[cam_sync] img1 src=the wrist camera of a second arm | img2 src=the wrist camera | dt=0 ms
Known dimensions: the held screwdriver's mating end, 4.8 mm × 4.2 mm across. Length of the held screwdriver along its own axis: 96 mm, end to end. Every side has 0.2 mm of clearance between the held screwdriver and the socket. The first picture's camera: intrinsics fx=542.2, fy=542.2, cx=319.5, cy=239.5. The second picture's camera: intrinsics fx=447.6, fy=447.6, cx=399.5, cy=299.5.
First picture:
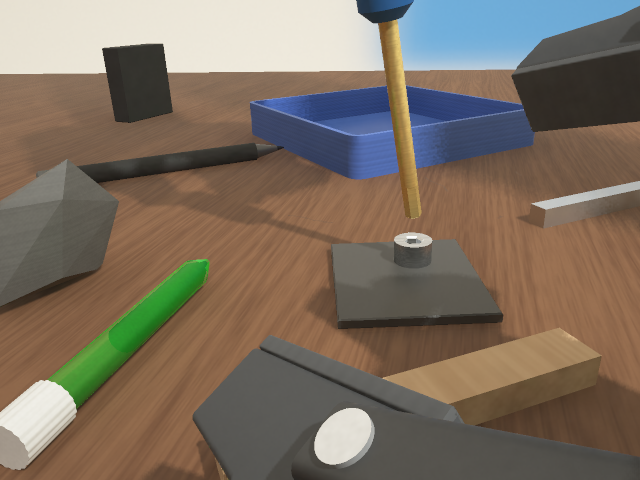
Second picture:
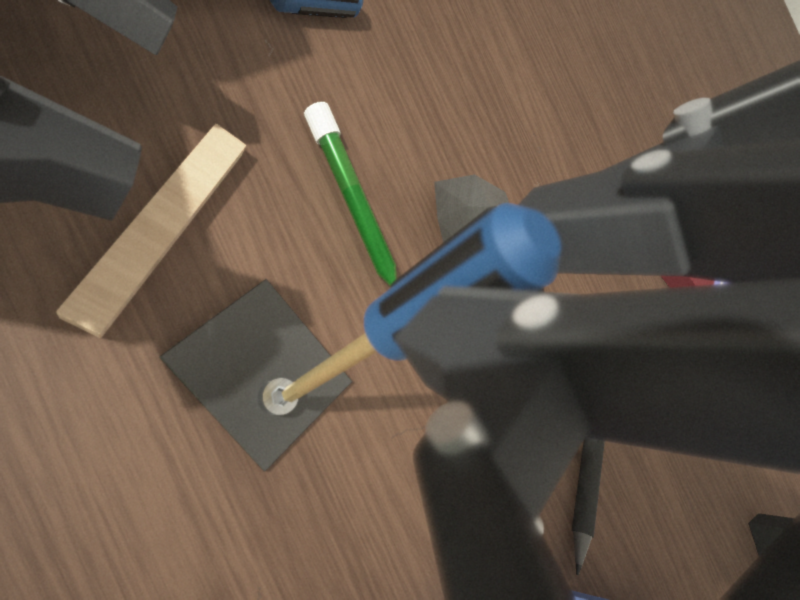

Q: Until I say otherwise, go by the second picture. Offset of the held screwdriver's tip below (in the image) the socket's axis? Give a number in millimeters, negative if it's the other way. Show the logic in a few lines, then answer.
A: Tip at (288, 394), socket at (280, 396)
Gap along the axis ≈ 7.6 mm
Pushed straight in, it lands at (281, 396)
Its miss has a component of 0.1 px toward the bottom of the picture
Scale that way ≈ 3.24 px/mm
Offset = 0.1 / 3.24 = 0.0 mm
Answer: 0.0
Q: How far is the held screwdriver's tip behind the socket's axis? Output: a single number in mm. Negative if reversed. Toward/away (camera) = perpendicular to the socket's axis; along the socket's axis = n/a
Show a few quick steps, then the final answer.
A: The second picture: tip at (288, 394), socket at (280, 396)
The first picture: tip at (413, 215), socket at (413, 239)
Let g be the gap along the axis, d the offset away from the second picture's camera, and s the offset downward in the second picture
s ≈ 0.0 mm
In the second picture it looks 2.3 mm out along the axis: 0.29 g + 0.96 d = 2.3
In the first picture it looks 7.0 mm out along the axis: 0.92 g + 0.15 d + 0.36 s = 7.0
Solving: g = 7.6 mm, d = 0.1 mm
Answer: +0.1
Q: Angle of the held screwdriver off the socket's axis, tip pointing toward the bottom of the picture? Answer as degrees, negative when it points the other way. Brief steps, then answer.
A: Tip at (288, 394)
50 mm back along its center line: (374, 340)
If it were straight, that would be at (363, 381)
The difference has a component of 38.8 px toward the top of the picture
At about 4.75 px/mm, that's 38.8 / 4.75 = 8.2 mm
Its rear end leans asin(8.2 / 50) = 9° that way, so its tip points toward the bottom of the picture
Answer: +9
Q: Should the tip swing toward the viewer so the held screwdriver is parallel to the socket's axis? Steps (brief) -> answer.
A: Tip at (288, 394)
50 mm back along its center line: (374, 340)
If it were straight, that would be at (363, 381)
The difference has a component of 18.9 px away from the viewer
At about 4.18 px/mm, that's 18.9 / 4.18 = 4.5 mm
Its rear end leans asin(4.5 / 50) = 5° that way, so its tip points toward the viewer
Answer: No
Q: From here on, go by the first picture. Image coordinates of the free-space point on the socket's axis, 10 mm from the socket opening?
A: (414, 208)
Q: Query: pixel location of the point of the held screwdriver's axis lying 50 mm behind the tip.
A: (389, 38)
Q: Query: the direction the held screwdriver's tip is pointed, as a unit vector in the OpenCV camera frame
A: [0.20, 0.86, 0.47]
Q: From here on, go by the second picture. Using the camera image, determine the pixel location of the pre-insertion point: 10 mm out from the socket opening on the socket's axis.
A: (291, 394)
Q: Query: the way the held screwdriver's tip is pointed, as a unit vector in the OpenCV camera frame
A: [-0.55, 0.39, 0.74]
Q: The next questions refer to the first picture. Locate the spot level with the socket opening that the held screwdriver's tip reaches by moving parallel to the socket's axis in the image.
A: (412, 239)
